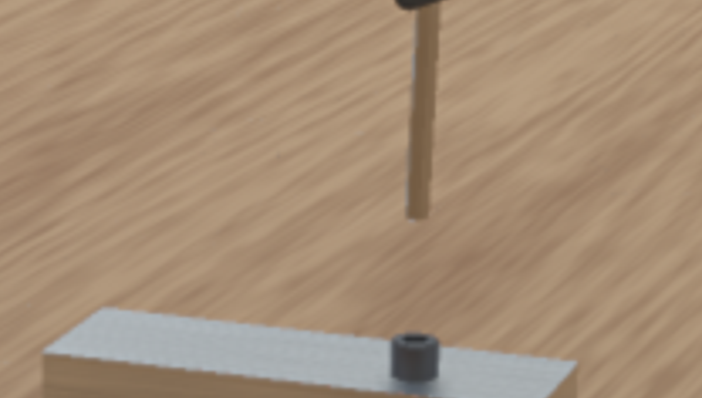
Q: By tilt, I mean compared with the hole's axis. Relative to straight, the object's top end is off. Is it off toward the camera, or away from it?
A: toward

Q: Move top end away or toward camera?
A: away

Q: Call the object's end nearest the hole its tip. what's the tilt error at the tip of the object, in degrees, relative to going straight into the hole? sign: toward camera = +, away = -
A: -11°
